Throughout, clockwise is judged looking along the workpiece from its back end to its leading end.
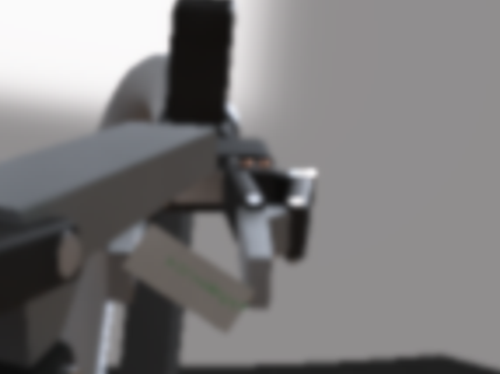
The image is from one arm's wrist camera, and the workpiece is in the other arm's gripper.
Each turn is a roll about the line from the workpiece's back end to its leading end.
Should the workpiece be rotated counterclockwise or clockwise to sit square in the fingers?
clockwise
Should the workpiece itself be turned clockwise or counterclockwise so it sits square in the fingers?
clockwise
